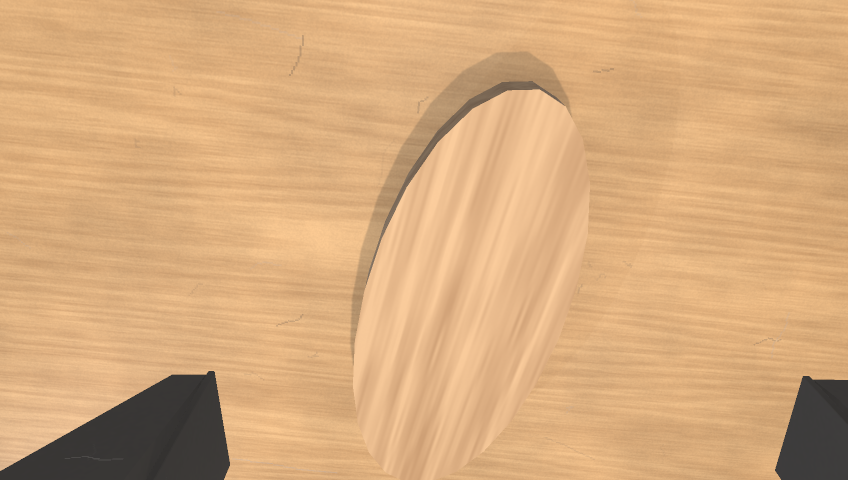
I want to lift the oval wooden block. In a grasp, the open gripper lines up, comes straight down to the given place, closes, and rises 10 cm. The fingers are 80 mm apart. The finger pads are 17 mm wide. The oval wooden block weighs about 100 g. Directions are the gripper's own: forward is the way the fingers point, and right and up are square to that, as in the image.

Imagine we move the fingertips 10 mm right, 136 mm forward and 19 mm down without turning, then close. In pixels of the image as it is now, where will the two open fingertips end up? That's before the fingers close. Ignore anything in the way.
[379, 210] and [602, 211]

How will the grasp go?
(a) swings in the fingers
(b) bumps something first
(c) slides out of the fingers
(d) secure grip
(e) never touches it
d

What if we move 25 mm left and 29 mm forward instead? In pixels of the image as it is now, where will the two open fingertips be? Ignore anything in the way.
[142, 314] and [570, 317]

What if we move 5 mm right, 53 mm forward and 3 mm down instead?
[323, 273] and [680, 275]
